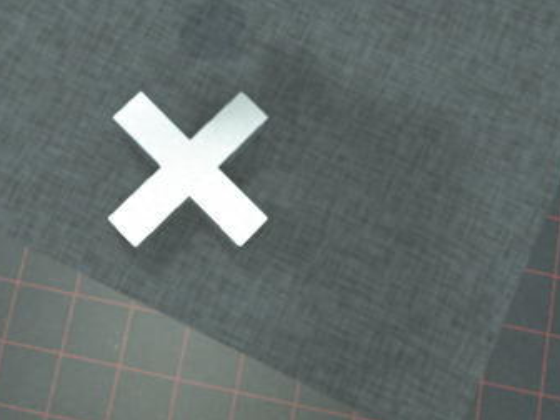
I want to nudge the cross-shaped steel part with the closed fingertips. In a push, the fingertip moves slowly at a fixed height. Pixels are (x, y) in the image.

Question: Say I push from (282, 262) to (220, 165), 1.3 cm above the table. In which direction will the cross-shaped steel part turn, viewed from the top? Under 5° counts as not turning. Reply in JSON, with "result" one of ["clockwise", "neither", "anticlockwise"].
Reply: {"result": "anticlockwise"}
